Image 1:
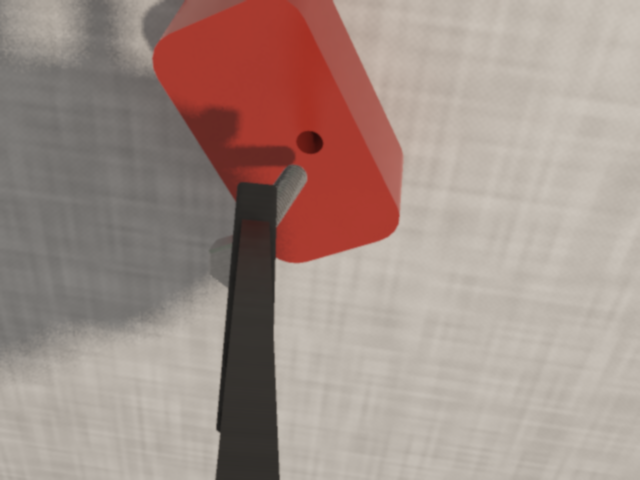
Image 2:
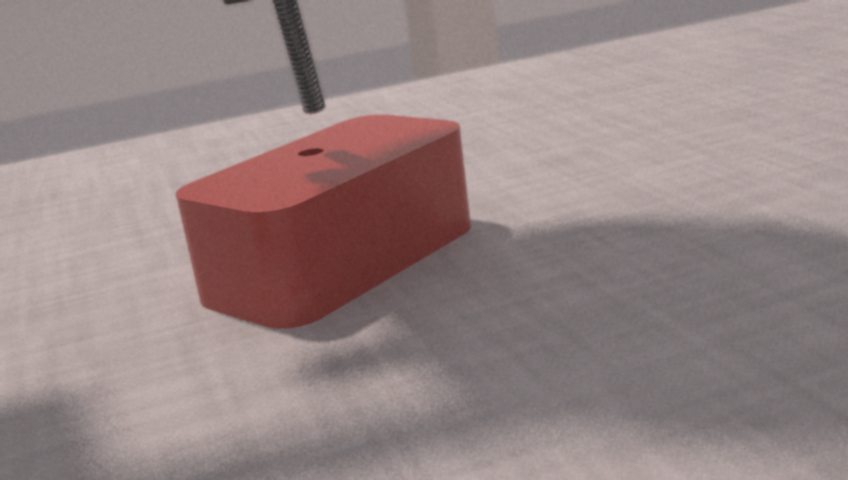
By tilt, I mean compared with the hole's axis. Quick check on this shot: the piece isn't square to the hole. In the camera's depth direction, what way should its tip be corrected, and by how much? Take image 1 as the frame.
Toward the camera, 6°

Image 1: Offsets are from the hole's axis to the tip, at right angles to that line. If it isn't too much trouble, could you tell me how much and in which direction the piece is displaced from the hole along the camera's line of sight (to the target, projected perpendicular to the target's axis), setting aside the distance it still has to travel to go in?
2.6 mm away from the camera

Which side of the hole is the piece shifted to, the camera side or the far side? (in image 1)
The far side, 2.6 mm.

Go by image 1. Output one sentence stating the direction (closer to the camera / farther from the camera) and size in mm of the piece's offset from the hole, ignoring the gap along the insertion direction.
The piece is 2.6 mm farther from the camera.

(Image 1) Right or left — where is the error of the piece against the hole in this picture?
Left

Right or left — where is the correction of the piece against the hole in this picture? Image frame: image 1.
Right

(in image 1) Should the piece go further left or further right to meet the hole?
right

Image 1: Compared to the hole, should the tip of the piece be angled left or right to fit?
Left.

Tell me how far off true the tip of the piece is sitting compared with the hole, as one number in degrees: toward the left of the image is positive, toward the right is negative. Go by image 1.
-10°
